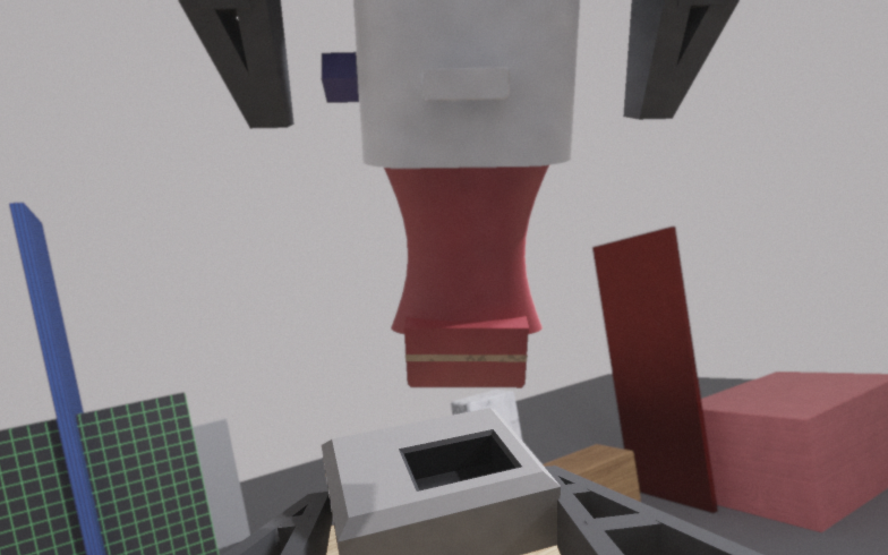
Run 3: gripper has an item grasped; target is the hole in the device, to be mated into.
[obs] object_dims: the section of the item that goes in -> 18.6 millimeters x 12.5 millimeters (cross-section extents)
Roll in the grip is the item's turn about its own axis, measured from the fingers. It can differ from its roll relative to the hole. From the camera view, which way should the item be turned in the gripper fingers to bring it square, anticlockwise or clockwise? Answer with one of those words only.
anticlockwise
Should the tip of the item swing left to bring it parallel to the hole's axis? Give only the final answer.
No
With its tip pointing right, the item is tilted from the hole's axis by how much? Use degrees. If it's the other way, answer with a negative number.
-2
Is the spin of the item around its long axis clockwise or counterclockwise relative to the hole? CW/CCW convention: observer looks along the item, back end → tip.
Clockwise
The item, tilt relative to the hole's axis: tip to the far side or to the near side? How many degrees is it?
6° to the far side
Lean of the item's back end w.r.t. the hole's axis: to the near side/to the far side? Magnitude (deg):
6° to the near side
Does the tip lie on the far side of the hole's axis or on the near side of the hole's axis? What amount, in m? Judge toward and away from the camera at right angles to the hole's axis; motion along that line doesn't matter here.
0.0061 m to the near side
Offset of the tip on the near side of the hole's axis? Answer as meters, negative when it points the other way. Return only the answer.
+0.0061
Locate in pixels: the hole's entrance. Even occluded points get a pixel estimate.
(458, 457)
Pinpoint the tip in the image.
(466, 368)
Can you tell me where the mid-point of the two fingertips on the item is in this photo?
(464, 122)
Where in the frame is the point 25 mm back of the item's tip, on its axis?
(465, 222)
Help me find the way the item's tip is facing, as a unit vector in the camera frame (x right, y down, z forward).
[0.02, 0.89, 0.46]
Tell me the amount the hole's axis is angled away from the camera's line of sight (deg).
56
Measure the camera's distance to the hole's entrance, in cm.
10.4 cm
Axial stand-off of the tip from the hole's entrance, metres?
0.0217 m
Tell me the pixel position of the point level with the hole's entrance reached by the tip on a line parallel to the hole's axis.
(469, 476)
